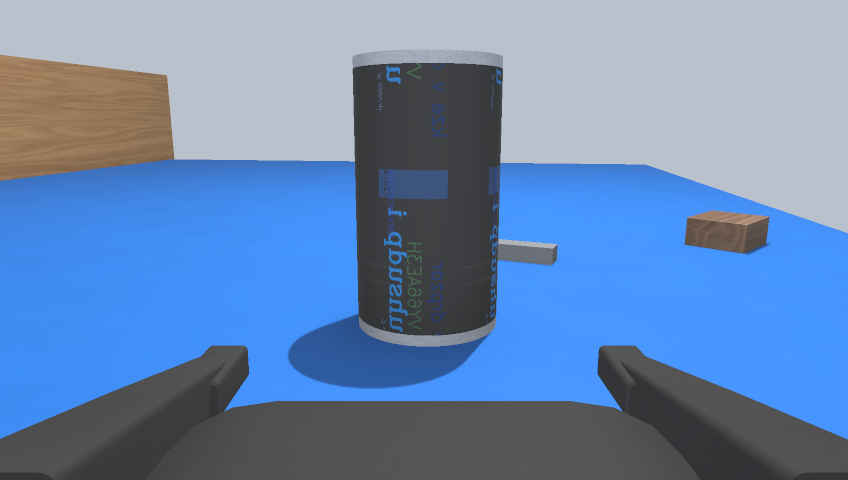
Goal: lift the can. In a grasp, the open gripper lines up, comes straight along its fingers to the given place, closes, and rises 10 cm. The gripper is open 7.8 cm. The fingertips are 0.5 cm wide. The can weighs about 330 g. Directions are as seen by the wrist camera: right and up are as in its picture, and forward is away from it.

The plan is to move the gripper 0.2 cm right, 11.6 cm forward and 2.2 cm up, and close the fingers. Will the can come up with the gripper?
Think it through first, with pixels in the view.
Open fingertips: (335, 251) and (519, 251)
Their height above the table: 4.1 cm
Way in: clear.
The fingers overlap it by 0.6 cm from their tips.
They meet a corner or a slope.
That's too steep for friction to hold.
Answer: No.
